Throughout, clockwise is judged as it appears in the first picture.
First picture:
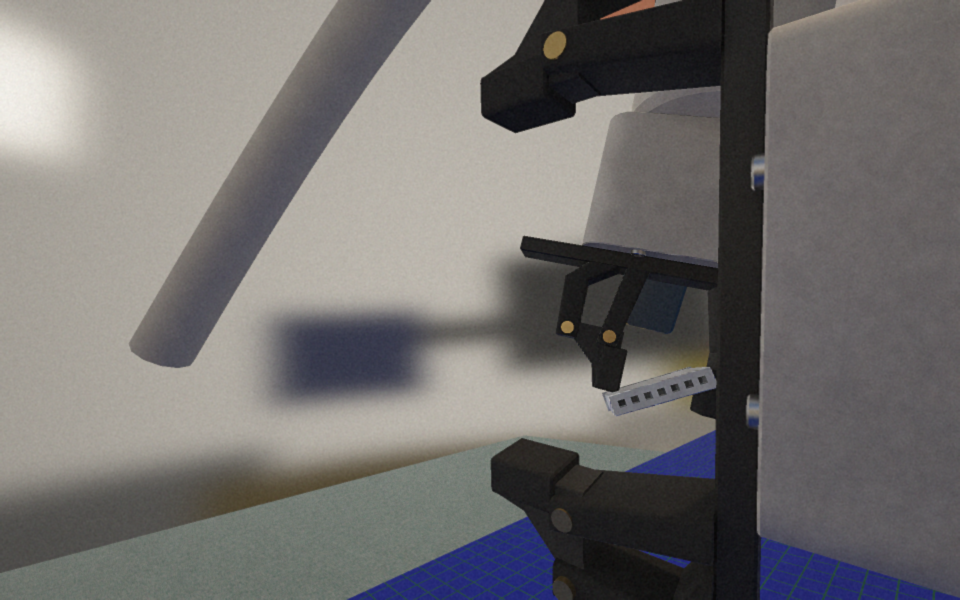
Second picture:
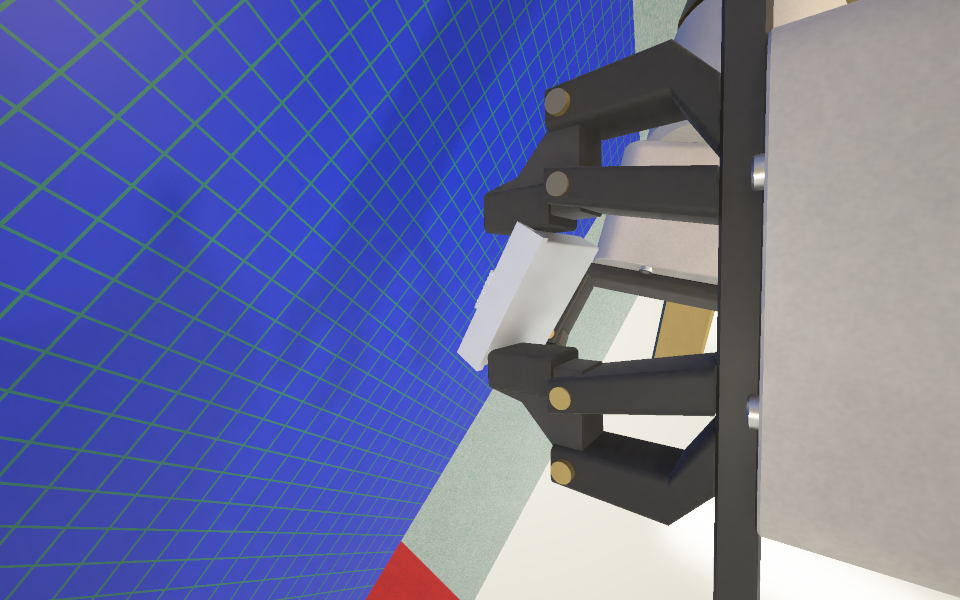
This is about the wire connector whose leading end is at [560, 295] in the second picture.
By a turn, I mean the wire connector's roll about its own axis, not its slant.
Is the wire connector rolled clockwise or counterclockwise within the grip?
counterclockwise
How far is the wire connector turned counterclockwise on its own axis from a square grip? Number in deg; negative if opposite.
32
